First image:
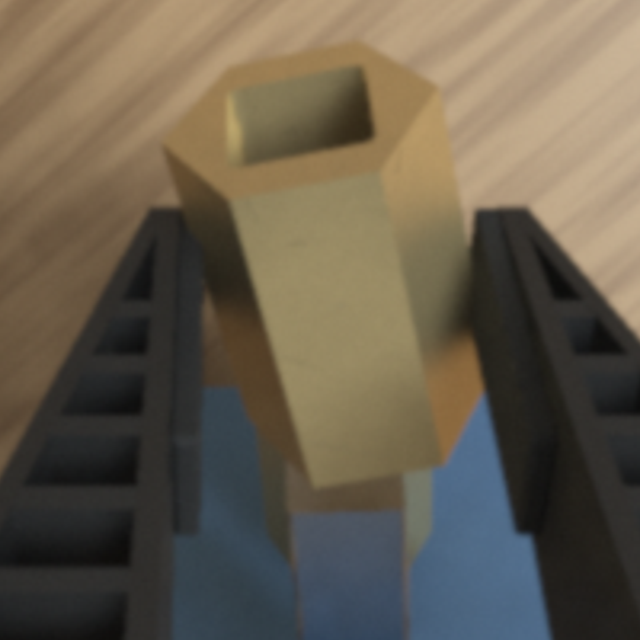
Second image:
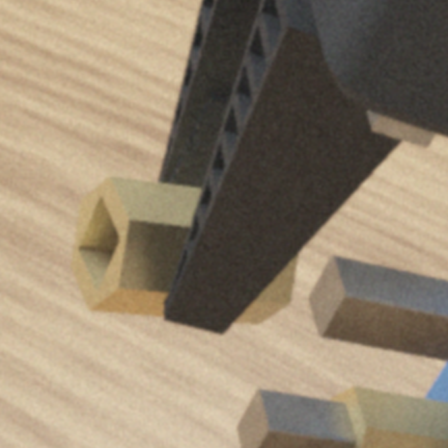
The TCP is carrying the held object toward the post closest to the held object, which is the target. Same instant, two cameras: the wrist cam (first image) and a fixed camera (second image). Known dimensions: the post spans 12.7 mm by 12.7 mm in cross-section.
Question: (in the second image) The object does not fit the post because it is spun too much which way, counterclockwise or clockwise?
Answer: counterclockwise
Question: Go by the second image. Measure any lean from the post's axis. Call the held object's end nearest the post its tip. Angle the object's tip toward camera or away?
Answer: toward
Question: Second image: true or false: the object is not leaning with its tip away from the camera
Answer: false
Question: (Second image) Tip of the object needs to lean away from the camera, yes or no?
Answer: No
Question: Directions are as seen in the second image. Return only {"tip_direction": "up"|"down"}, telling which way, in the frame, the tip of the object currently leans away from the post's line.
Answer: {"tip_direction": "up"}
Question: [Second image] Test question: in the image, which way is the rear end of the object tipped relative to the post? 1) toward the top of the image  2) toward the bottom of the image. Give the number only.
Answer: 2
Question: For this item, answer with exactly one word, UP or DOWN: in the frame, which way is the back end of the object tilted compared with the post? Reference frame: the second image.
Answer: DOWN
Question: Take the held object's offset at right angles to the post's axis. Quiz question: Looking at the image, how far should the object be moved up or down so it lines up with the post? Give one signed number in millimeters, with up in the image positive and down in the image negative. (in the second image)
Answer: -4 mm
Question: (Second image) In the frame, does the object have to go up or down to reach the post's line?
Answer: It has to go down in the frame.
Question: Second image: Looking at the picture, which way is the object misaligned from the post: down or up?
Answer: Up
